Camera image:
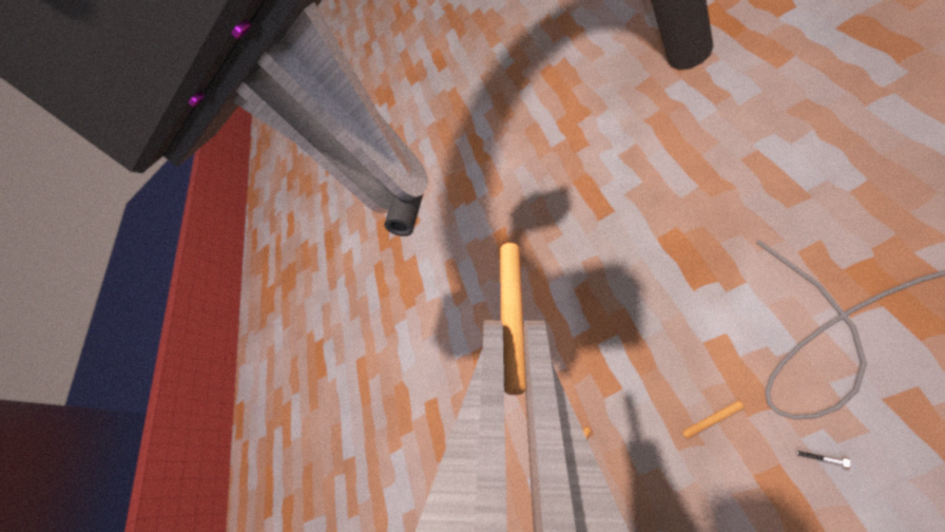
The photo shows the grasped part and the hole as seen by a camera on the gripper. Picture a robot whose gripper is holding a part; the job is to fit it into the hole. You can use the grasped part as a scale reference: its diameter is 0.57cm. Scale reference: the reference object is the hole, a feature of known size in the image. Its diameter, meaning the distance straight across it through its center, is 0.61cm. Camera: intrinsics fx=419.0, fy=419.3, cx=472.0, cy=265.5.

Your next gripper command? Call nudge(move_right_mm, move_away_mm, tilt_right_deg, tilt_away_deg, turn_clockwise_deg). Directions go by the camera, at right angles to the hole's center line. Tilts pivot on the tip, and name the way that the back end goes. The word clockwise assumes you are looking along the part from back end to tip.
nudge(-35.9, 18.7, -6, 10, 0)

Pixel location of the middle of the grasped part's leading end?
(509,247)

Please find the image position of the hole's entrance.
(398,228)

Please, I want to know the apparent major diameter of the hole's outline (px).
18

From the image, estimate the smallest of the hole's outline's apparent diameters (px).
9

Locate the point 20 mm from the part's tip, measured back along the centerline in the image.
(511,304)

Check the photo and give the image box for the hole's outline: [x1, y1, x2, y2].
[389, 223, 407, 233]

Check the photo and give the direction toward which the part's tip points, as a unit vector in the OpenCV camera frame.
[0.03, -0.79, 0.62]

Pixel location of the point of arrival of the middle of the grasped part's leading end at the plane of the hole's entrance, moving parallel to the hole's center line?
(513,221)
